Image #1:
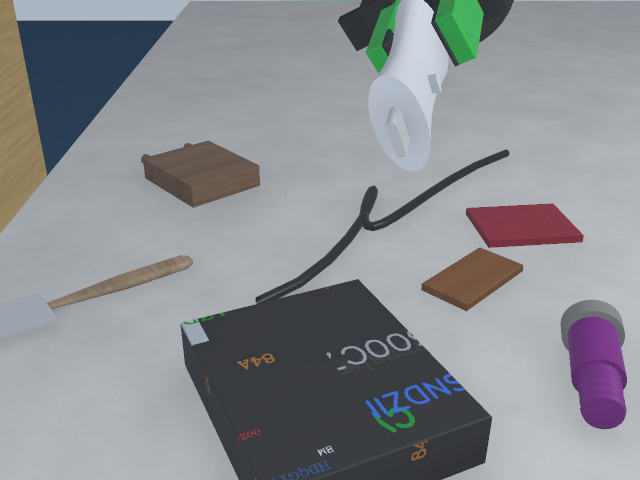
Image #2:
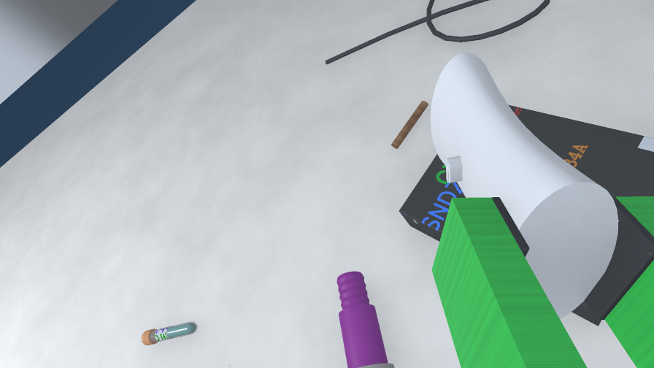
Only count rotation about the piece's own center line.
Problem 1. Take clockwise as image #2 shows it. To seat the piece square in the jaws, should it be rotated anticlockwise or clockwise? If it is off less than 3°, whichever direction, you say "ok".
Clockwise

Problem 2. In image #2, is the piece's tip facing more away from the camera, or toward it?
Away

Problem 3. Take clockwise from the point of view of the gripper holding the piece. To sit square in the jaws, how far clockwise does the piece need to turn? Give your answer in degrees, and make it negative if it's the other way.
12.8

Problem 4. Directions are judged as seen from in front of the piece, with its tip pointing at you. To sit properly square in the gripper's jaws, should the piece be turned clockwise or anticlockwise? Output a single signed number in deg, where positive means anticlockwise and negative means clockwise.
12.8
